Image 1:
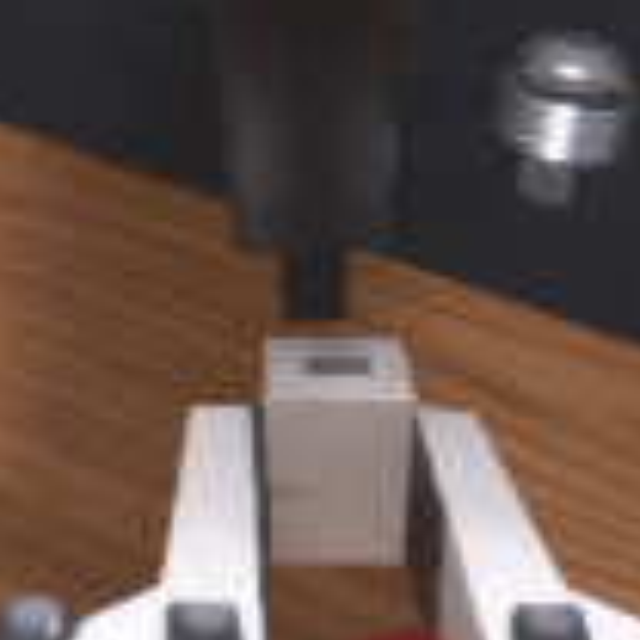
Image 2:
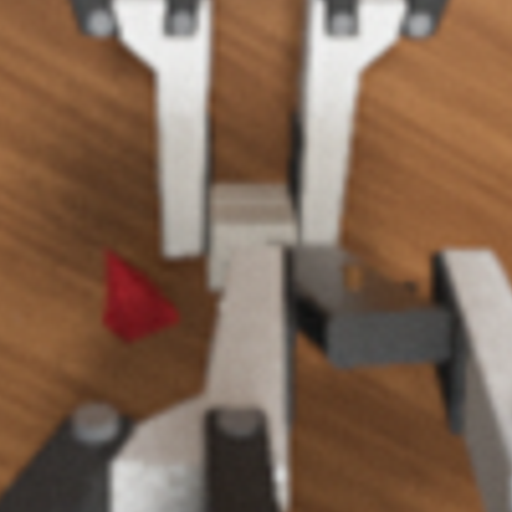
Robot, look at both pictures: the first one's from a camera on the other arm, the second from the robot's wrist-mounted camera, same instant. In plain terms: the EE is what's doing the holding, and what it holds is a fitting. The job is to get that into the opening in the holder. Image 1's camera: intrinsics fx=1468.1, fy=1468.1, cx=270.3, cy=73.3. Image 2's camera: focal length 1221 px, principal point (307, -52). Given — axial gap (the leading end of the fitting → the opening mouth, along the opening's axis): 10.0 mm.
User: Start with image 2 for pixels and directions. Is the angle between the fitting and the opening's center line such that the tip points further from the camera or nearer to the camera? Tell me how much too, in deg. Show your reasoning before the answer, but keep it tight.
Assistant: Tip at (278, 253)
50 mm back along its center line: (344, 302)
If it were straight, that would be at (313, 389)
The difference has a component of 70.0 px nearer to the camera
At about 6.16 px/mm, that's 70.0 / 6.16 = 11.4 mm
Its back end leans asin(11.4 / 50) = 13° that way, so its tip points further from the camera
So: Further, 13°
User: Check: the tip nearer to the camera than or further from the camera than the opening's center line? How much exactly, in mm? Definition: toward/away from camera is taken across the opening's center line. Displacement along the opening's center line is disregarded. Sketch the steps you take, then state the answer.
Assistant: Image 2: tip at (278, 253), opening at (254, 257)
Image 1: tip at (314, 311), opening at (337, 365)
Let g be the gap along the axis, d the offset away from image 2's camera, and s the offset to the right in image 2
s ≈ 4.7 mm
In image 2 it looks 0.2 mm out along the axis: 0.41 g + 0.91 d - 0.02 s = 0.2
In image 1 it looks 5.7 mm out along the axis: 0.86 g + 0.49 d - 0.18 s = 5.7
Solving: g = 10.0 mm, d = -4.2 mm
So: Nearer, 4.2 mm
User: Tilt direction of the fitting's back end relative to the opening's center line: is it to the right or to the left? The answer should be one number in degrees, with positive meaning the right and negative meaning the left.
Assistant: 9
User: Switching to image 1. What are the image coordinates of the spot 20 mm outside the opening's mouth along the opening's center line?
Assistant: (346, 213)
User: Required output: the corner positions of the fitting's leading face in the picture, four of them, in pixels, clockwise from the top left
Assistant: (282, 302), (345, 299), (348, 321), (283, 324)
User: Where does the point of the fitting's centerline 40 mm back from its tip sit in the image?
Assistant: (303, 16)
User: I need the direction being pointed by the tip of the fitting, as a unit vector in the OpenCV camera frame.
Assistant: [0.05, 0.82, 0.57]
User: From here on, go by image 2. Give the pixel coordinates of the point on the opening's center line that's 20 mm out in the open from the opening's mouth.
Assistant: (263, 303)
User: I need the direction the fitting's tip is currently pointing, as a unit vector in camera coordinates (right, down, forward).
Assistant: [-0.22, 0.09, 0.97]
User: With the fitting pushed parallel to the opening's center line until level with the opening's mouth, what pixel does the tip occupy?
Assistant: (272, 232)
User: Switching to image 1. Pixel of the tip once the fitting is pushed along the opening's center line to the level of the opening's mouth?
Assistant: (310, 388)
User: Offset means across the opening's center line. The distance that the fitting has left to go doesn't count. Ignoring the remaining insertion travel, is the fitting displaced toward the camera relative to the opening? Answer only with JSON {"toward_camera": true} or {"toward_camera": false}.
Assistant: {"toward_camera": true}
